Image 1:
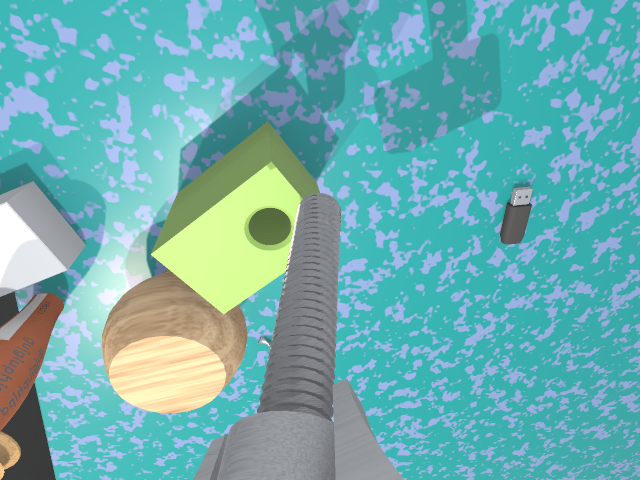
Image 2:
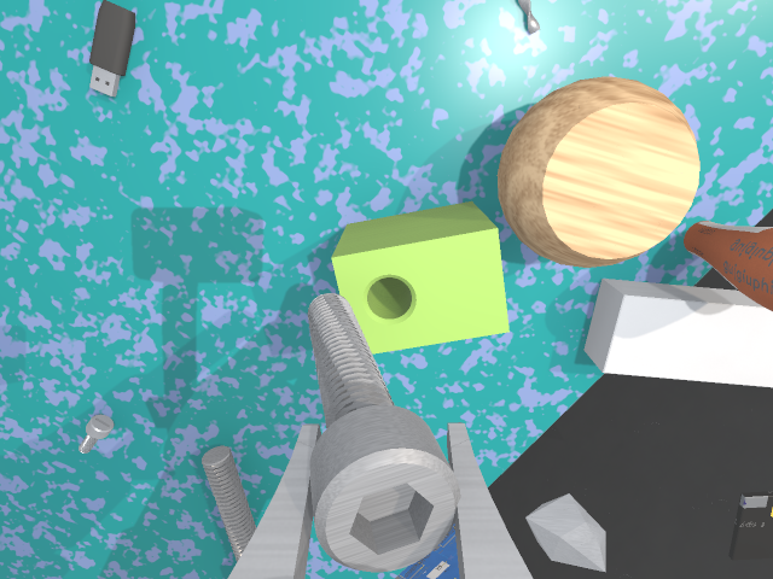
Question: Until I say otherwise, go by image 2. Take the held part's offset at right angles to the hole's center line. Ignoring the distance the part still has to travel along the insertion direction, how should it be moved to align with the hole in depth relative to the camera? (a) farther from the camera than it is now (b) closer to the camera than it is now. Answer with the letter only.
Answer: b
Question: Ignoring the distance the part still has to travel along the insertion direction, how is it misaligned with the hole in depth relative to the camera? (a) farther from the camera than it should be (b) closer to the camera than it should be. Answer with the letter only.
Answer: a
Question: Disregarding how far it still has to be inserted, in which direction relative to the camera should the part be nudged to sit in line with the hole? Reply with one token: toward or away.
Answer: toward
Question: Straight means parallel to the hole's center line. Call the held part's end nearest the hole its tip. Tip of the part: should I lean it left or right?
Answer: Right.
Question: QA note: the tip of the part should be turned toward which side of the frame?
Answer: Right
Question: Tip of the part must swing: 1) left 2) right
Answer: 2
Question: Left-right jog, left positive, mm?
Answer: -25.3 mm
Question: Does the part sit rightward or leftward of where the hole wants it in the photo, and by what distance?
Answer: Leftward, 25.3 mm
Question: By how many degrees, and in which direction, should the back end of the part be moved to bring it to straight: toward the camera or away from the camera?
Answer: 4°, away from the camera
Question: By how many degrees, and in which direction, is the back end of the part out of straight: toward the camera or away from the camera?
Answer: 4°, toward the camera
